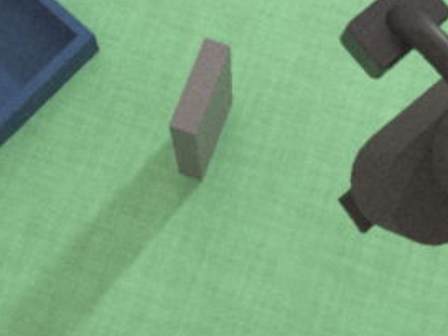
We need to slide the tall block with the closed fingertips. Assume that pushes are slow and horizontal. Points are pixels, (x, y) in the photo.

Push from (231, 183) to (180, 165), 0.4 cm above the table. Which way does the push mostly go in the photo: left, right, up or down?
left

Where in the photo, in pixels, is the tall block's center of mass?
(203, 112)

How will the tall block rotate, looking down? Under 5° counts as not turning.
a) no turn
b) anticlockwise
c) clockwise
c
